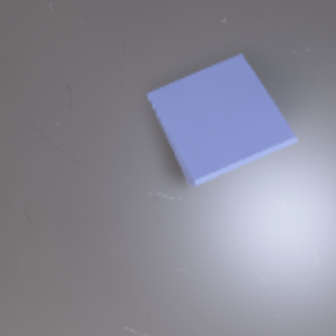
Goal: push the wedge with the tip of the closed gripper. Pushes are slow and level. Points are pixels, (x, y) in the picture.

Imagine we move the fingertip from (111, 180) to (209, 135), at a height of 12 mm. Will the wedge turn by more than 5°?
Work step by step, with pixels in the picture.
In the picture, it goes mostly right.
The center of mass is at (224, 129).
The push's line passes through the center of mass.
Pushing right, through the center of mass, slides it with almost no turn.
Answer: No.
